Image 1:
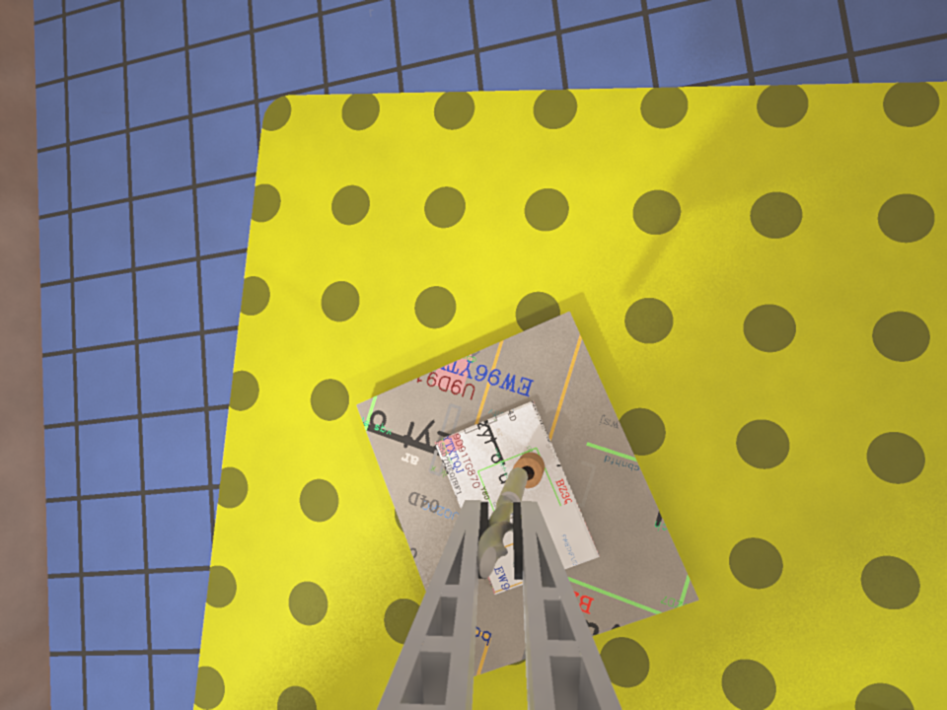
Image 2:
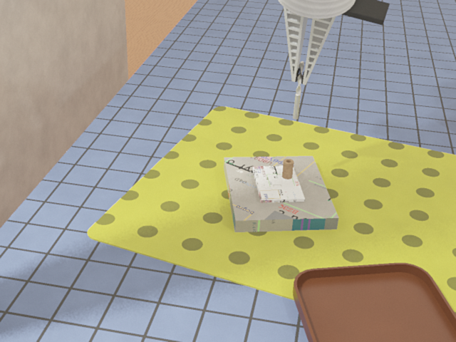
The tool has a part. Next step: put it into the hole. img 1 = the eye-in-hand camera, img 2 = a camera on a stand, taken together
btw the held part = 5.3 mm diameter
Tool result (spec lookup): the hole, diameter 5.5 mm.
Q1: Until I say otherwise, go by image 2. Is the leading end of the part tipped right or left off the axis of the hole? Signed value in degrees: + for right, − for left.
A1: -1
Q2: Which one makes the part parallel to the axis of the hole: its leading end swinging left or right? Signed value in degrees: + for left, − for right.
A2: -1
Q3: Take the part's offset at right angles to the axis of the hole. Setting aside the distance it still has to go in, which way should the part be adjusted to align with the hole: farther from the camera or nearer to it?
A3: Nearer
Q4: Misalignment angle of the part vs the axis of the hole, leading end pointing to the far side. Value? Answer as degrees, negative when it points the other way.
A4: 3
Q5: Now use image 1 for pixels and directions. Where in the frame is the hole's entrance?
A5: (527, 473)
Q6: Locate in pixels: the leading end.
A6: (518, 476)
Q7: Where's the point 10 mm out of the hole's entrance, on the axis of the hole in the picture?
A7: (524, 477)
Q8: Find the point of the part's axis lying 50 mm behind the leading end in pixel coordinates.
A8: (497, 535)
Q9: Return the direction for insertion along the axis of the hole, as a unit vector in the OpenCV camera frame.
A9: [0.19, 0.07, 0.98]
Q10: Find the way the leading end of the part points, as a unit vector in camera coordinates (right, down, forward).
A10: [0.16, 0.02, 0.99]
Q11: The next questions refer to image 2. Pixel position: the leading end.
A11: (295, 118)
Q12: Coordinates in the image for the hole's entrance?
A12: (288, 161)
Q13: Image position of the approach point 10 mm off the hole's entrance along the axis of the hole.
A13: (289, 153)
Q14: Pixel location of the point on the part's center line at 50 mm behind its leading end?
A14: (300, 74)
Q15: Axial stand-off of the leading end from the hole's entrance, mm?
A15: 47.5 mm
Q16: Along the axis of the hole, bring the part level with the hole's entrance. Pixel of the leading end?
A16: (291, 158)
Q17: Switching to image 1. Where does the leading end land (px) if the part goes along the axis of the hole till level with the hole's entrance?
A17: (531, 456)
